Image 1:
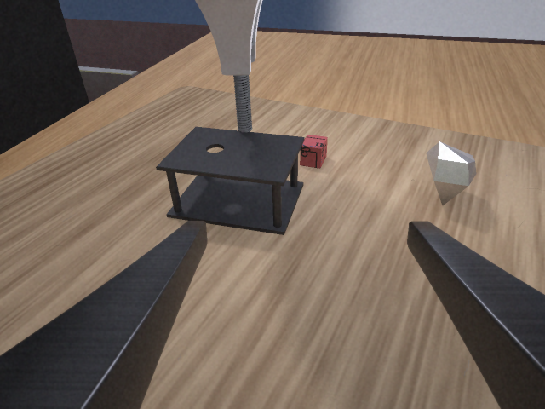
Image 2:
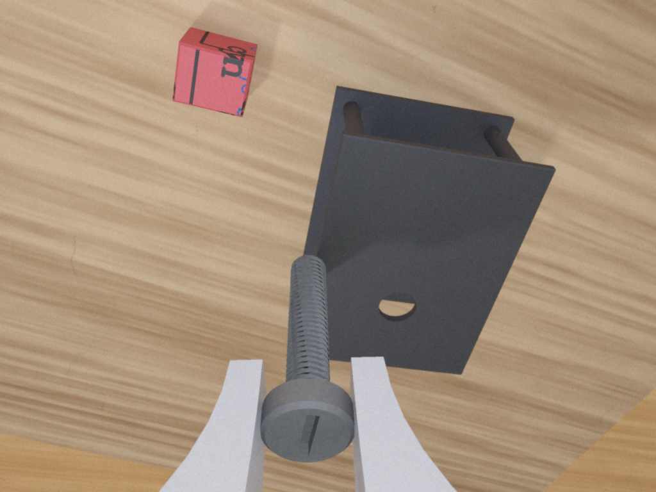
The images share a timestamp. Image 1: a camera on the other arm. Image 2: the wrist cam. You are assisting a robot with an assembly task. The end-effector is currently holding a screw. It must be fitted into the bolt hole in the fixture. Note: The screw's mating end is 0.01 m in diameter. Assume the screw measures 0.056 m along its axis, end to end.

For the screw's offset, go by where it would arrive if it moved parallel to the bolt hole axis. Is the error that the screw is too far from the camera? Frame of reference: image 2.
No
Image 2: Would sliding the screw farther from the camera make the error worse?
No
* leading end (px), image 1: x=245, y=129
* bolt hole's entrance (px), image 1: x=215, y=148
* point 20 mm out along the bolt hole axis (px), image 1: x=211, y=118
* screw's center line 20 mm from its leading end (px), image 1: x=243, y=101
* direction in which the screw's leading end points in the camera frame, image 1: [0.02, 0.81, 0.59]
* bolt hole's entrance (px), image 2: x=397, y=307
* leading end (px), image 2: x=308, y=268
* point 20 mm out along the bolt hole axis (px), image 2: x=407, y=355
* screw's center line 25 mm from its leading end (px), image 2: x=308, y=328
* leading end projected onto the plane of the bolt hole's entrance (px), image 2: x=308, y=267
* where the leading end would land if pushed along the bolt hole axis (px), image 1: x=245, y=130
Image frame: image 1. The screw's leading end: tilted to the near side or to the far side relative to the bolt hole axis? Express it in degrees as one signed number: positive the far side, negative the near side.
0
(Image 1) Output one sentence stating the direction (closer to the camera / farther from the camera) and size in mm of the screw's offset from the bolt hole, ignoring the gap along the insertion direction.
The screw is 22.8 mm farther from the camera.
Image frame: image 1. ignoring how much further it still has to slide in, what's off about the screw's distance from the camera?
it's too far
